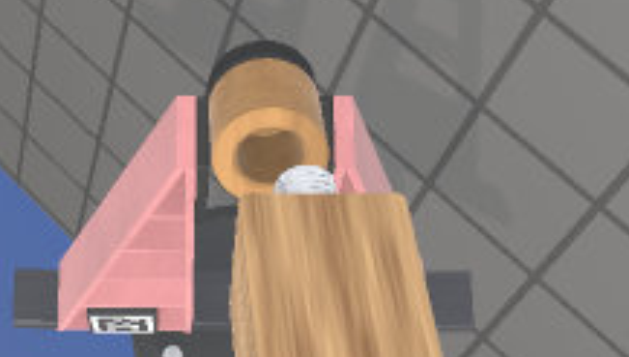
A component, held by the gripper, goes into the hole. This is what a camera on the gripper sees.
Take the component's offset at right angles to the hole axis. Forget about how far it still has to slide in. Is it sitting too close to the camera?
Yes
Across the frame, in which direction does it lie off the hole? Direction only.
right
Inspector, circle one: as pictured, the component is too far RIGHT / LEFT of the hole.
Right
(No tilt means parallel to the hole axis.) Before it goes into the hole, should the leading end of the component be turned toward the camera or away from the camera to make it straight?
away
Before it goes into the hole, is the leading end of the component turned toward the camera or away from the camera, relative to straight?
toward
